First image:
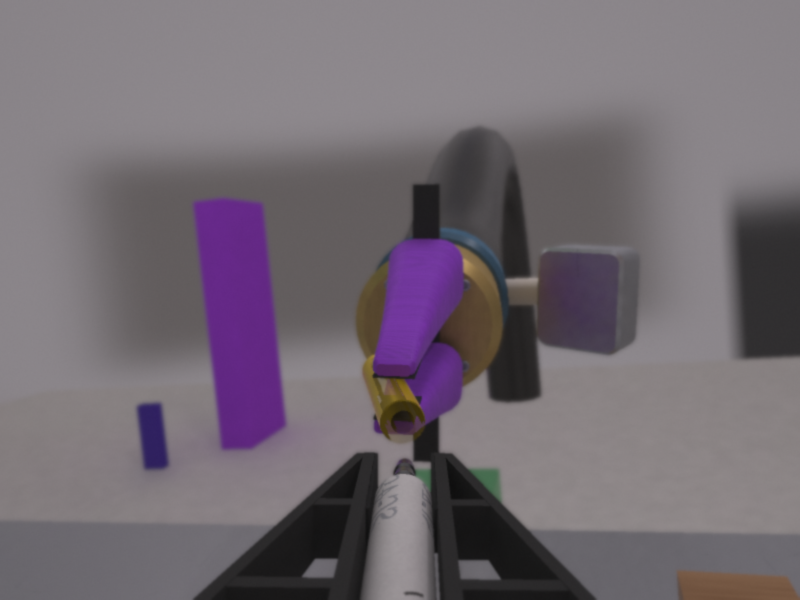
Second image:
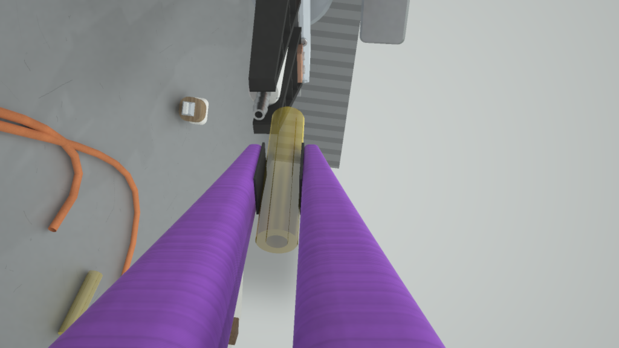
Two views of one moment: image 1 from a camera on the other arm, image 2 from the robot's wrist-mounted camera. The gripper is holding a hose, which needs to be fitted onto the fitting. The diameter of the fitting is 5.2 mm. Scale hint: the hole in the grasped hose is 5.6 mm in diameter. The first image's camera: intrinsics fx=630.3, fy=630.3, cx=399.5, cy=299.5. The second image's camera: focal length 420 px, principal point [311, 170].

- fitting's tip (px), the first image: [404, 466]
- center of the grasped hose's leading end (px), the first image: [402, 422]
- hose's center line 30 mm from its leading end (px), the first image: [386, 386]
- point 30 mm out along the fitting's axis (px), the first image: [407, 422]
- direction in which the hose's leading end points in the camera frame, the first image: [0.15, 0.14, -0.98]
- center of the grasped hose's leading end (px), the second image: [288, 119]
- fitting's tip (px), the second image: [258, 114]
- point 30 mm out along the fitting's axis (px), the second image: [246, 167]
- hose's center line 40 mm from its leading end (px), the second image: [279, 216]
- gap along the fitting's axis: 2.0 mm
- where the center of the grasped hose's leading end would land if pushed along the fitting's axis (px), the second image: [288, 116]
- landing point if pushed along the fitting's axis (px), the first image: [402, 425]

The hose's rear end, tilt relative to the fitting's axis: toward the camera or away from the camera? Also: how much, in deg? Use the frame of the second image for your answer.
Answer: away, 9.9°

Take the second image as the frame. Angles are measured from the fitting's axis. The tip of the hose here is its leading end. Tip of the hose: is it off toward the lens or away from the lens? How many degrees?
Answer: Toward the lens, 9.9°

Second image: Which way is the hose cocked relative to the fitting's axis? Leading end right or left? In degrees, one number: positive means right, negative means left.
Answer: -1.7

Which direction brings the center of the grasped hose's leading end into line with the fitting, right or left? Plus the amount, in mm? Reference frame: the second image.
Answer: left, 9.8 mm

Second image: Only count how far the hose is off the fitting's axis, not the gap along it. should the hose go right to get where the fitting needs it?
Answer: no
